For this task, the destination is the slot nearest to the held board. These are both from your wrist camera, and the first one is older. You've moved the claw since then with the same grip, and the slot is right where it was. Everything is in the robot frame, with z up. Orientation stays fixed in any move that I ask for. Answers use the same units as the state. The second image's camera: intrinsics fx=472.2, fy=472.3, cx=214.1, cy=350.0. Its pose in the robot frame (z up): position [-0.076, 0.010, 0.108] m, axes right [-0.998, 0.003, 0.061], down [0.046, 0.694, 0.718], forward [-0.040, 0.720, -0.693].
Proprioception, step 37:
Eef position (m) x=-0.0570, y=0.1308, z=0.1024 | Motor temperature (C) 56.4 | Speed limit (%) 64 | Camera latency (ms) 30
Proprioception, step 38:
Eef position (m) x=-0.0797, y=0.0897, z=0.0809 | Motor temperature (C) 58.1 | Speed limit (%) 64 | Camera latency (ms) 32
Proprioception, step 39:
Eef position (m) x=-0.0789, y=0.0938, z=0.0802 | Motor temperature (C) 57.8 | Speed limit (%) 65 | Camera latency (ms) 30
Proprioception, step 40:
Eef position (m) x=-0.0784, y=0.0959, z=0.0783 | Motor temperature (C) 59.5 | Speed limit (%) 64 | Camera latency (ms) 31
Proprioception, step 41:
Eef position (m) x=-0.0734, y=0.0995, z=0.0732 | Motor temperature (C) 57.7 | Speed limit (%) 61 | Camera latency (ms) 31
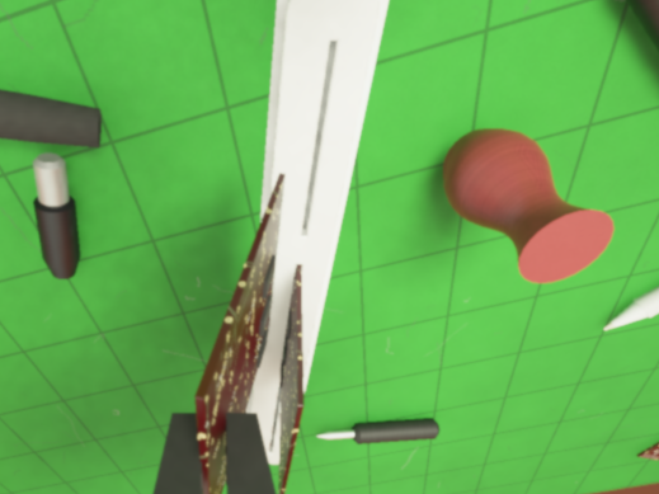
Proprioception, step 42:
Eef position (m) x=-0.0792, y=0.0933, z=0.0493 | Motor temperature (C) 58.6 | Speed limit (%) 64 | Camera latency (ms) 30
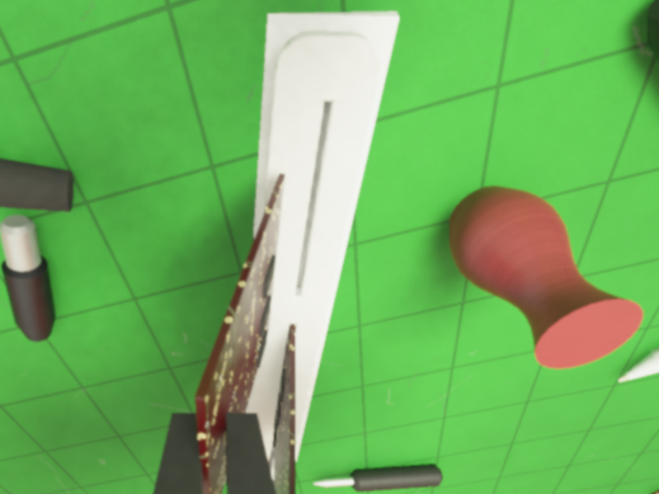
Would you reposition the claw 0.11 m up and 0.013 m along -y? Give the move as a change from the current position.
x=0.0000, y=-0.0130, z=0.1100

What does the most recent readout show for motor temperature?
58.6 C
